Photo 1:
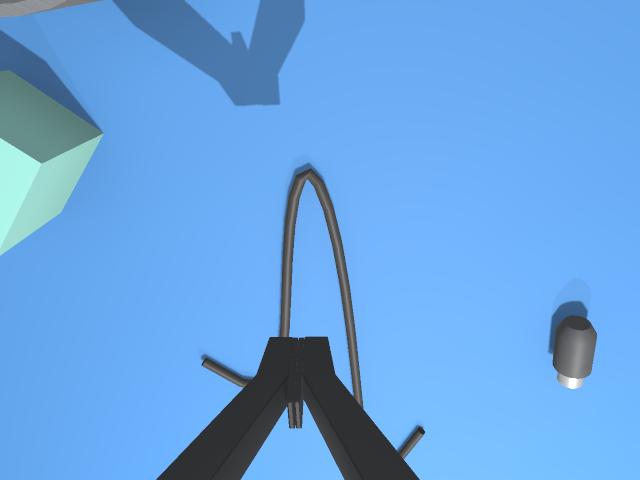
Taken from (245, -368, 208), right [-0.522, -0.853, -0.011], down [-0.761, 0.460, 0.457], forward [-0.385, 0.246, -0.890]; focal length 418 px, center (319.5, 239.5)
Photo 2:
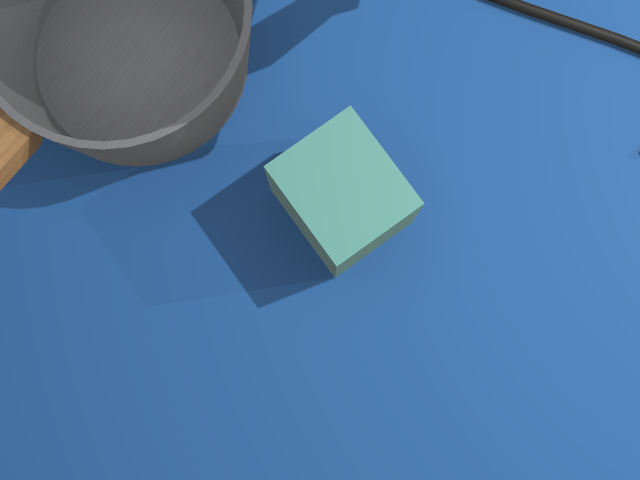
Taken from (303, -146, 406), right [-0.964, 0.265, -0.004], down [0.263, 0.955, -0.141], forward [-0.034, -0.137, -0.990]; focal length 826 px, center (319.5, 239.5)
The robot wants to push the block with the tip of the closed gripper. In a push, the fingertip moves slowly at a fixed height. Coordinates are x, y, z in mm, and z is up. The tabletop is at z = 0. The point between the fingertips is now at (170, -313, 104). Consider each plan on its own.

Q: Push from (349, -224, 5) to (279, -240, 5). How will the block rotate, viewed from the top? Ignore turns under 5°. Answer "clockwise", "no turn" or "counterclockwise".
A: clockwise

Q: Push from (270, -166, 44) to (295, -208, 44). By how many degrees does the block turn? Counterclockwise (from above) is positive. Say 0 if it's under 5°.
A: -40

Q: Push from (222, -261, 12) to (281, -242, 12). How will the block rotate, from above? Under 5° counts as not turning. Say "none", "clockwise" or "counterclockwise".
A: counterclockwise

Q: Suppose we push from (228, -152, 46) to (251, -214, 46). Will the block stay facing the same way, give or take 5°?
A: No.

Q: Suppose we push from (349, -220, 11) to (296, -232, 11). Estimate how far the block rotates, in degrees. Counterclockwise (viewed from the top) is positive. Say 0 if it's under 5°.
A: -24

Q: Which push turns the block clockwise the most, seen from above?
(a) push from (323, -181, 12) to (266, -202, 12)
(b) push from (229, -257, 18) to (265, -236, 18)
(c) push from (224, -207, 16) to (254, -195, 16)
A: (c)

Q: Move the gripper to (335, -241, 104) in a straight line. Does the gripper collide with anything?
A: No
